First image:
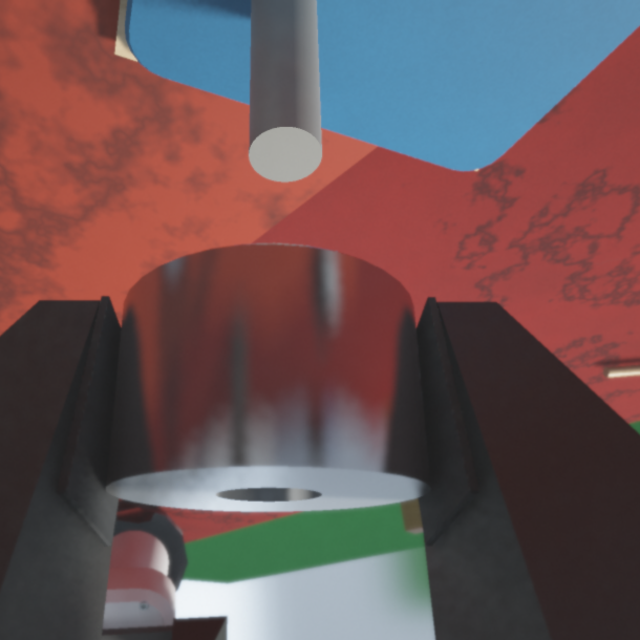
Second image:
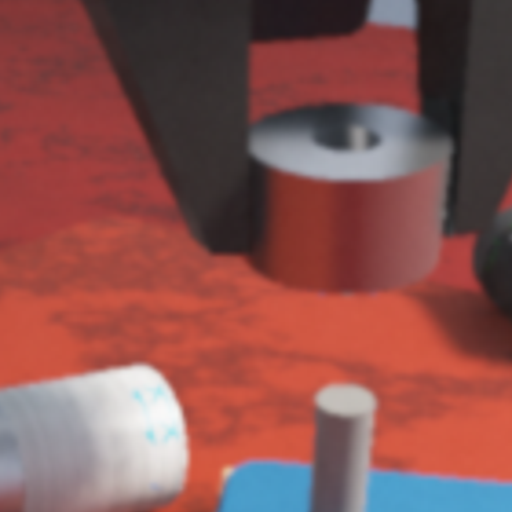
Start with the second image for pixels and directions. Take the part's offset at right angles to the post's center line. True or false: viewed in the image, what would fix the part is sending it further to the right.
True
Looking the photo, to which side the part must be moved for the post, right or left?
Right
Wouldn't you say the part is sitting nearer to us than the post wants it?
No
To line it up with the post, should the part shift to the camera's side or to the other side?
the camera's side
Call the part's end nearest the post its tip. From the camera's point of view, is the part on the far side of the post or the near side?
The far side
